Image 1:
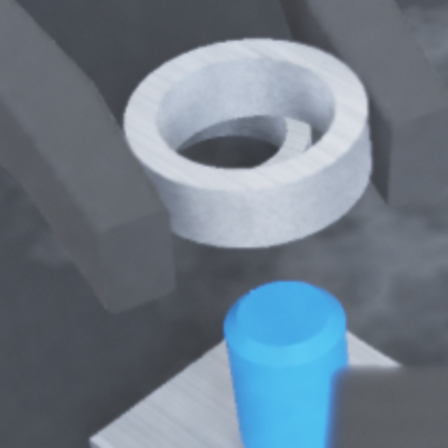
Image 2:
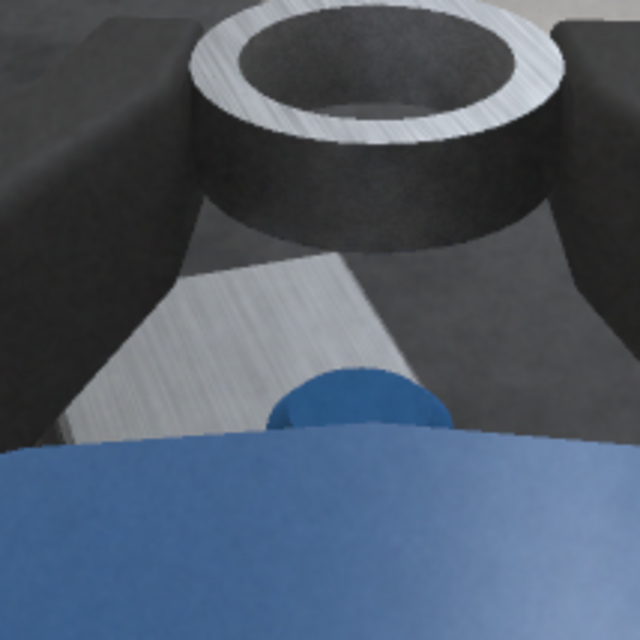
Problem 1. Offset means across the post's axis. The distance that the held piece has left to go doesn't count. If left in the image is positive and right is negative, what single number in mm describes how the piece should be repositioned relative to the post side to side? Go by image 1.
-1.6 mm
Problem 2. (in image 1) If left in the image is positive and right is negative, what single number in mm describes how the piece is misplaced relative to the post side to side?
+1.6 mm
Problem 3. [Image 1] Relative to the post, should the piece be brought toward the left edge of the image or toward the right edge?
It should be brought toward the right edge.
